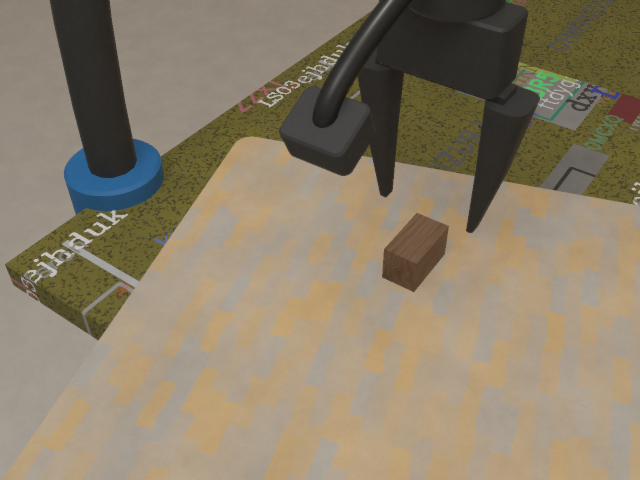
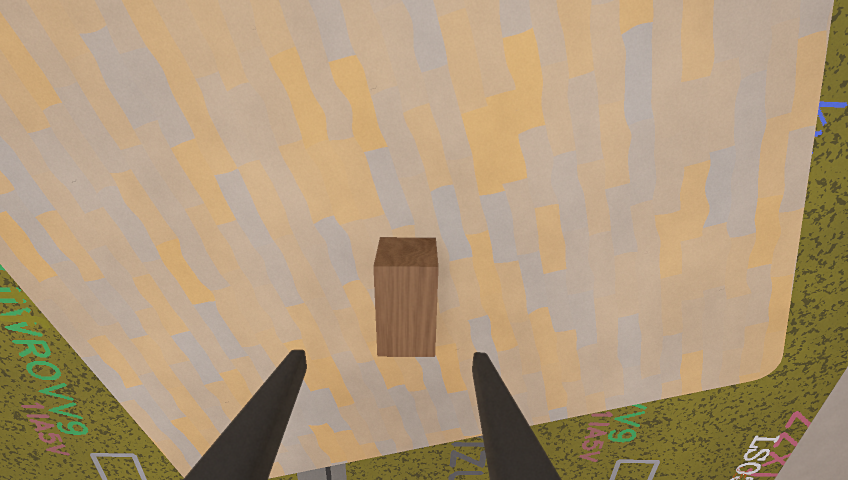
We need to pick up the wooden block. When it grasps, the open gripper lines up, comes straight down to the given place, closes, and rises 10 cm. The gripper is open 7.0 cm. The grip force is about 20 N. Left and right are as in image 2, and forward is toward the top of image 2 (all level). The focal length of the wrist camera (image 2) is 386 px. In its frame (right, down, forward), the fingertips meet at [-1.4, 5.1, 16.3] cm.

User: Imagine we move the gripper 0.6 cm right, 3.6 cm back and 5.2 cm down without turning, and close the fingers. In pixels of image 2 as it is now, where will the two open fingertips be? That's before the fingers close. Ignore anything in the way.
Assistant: [348, 345] and [468, 347]

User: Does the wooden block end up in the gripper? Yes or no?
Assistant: No

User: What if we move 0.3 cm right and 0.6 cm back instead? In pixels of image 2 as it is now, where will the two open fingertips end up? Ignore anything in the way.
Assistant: [315, 370] and [479, 372]

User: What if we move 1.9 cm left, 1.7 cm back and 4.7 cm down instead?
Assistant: [298, 323] and [425, 325]

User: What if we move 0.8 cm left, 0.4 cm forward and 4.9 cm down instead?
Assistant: [315, 288] and [447, 290]

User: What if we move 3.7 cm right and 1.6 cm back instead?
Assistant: [395, 387] and [554, 389]
